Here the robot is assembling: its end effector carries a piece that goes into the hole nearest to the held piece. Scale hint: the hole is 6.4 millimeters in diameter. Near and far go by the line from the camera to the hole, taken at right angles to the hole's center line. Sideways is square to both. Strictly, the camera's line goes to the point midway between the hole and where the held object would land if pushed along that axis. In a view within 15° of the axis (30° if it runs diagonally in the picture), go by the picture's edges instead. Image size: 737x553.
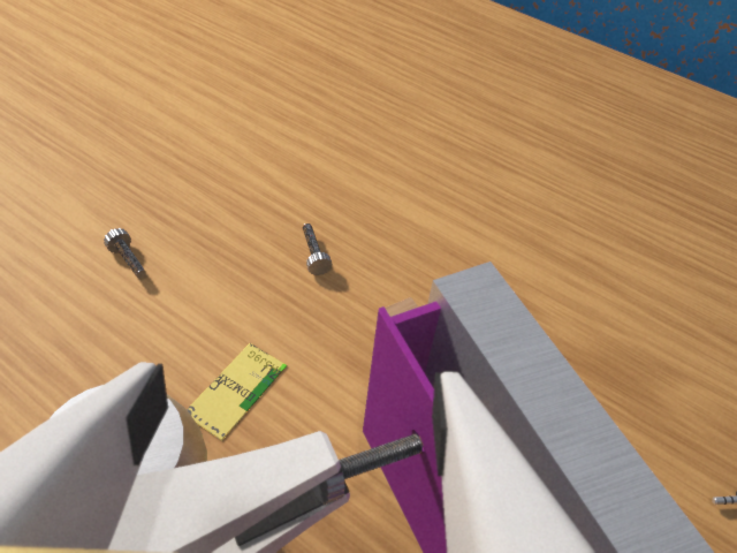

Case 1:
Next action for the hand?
Tilt the piece's tail end 3° toward the bottom of the picture and 10° further from the camera, pivoting on its tip. Move the piece 0.1 cm further from the camera. Then guide it straight in.
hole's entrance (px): [417, 442]
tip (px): [417, 443]
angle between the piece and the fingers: 20°
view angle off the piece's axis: 62°
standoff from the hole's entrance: 0.1 cm
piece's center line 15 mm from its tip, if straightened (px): [372, 462]
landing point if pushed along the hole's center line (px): [419, 442]
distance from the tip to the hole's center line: 0.1 cm
